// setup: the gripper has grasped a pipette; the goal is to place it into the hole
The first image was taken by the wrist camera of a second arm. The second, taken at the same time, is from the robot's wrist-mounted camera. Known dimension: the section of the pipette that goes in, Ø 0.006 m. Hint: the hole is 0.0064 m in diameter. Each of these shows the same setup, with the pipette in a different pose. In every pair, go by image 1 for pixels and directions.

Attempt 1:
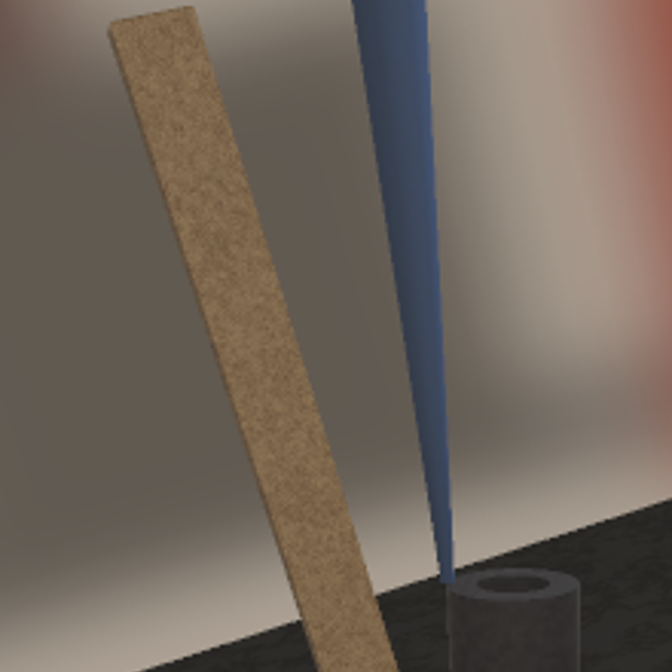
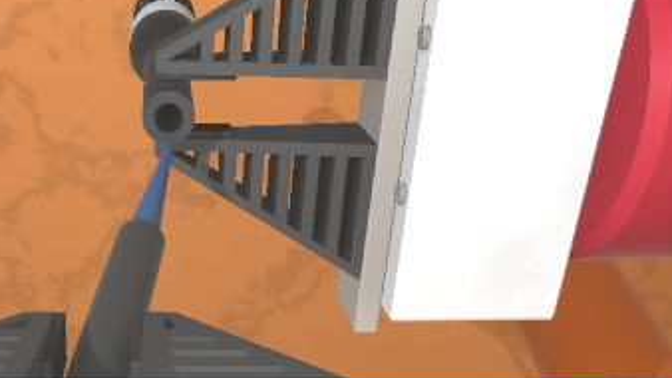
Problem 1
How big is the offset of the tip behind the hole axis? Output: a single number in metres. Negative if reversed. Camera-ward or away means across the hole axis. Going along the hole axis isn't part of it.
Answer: -0.0001
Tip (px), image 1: (447,582)
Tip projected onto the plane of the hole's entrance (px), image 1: (447,585)

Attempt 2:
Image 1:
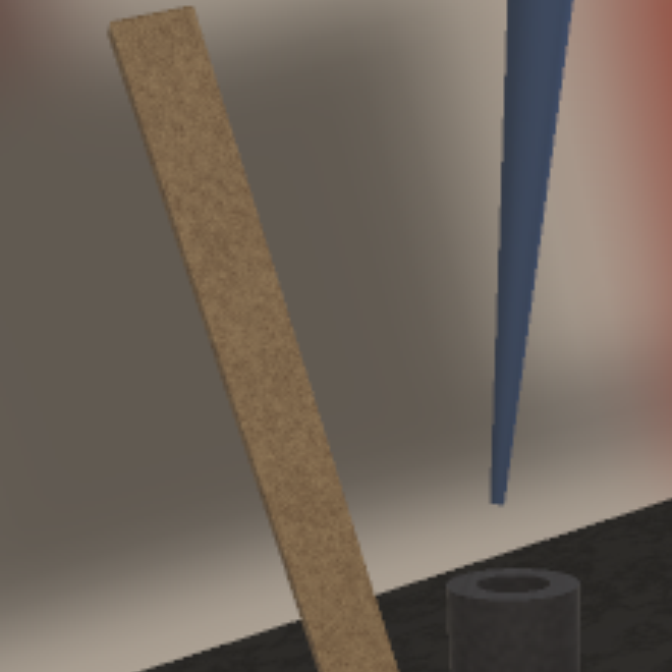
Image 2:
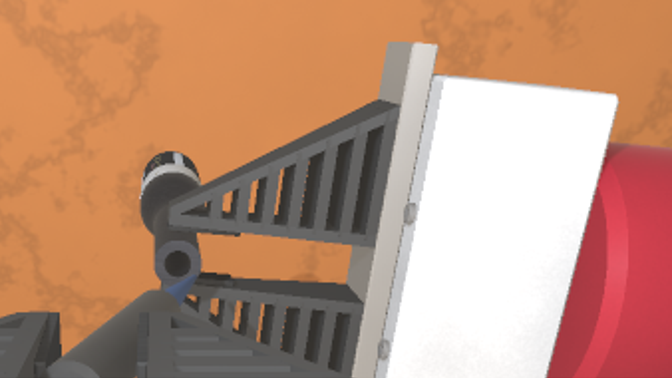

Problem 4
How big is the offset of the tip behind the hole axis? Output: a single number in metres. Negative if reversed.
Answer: -0.0037
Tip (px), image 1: (497,504)
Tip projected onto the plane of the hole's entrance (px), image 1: (499,594)
